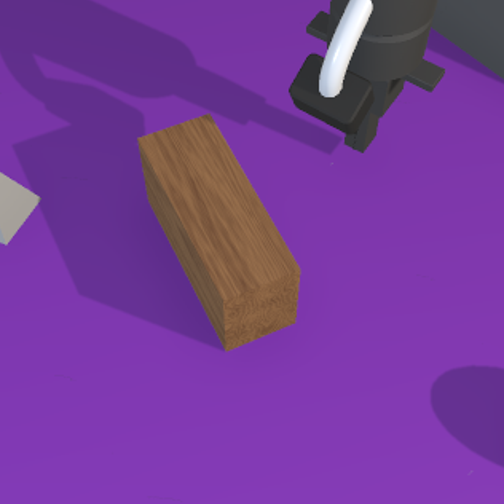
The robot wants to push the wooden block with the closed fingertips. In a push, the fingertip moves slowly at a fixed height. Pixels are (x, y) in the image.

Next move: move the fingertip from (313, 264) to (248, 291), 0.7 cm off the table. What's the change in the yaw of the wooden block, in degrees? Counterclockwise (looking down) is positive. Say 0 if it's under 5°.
-29
